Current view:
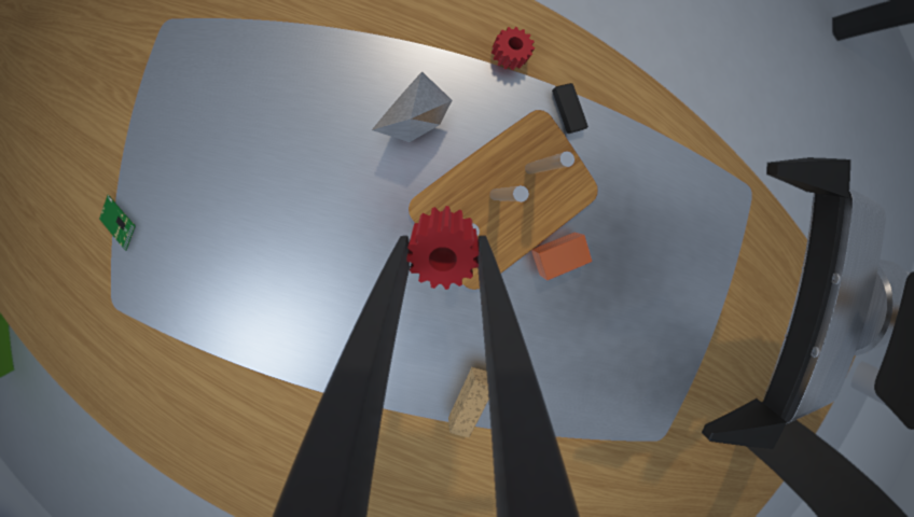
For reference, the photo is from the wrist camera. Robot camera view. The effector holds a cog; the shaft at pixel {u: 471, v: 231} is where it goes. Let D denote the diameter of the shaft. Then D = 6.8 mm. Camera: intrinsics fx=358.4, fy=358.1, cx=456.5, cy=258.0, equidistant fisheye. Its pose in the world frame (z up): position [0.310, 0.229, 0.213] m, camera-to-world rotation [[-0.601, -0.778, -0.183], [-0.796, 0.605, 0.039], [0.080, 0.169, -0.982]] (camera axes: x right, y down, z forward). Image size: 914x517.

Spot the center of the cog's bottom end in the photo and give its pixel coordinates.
[444, 236]

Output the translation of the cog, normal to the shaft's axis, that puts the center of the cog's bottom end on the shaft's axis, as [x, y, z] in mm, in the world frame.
[-7.6, -9.5, 0.0]

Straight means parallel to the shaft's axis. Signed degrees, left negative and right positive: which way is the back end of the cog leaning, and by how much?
-4.3°

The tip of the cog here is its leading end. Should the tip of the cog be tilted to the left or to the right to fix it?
The tip should be tilted to the left.

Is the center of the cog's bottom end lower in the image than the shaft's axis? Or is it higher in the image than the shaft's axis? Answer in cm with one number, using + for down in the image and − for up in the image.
0.0

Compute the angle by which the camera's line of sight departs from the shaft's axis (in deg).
8.8 deg

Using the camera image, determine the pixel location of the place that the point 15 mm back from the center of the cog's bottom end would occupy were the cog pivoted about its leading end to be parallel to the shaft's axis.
[446, 241]

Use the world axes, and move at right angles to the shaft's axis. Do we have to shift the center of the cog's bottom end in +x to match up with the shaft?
No

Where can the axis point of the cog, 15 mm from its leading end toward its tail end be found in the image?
[442, 257]

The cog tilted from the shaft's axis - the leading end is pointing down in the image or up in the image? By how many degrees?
Up, 20.4 deg

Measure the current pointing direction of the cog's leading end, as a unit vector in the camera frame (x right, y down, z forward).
[0.00, -0.50, 0.86]

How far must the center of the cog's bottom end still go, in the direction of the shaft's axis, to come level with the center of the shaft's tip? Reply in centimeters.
Can't tell exactly when looking along the axis: probably 1.5 to 3.1 cm. A side view would help.

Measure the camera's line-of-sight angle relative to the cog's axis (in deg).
26.7 deg

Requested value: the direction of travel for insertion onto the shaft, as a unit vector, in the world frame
[0.00, 0.00, -1.00]

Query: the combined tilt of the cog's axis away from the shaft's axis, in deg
20.9 deg
